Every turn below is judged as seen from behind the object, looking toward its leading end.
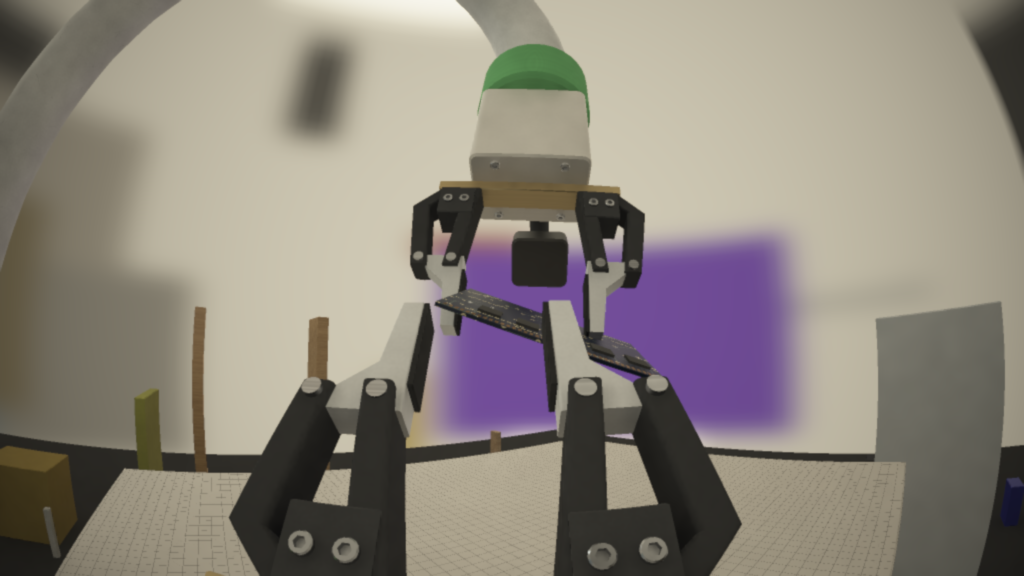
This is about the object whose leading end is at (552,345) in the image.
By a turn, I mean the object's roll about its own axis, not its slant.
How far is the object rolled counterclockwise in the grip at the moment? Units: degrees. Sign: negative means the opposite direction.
17

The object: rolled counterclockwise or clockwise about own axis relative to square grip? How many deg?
Counterclockwise, 17 degrees
